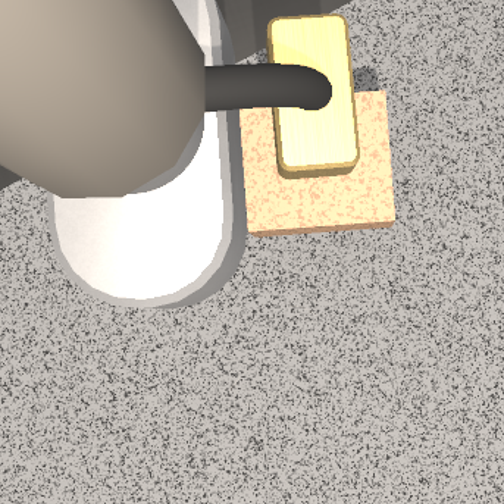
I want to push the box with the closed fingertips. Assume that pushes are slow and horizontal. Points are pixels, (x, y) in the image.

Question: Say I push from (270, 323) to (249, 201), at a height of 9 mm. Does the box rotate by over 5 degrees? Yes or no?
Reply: Yes
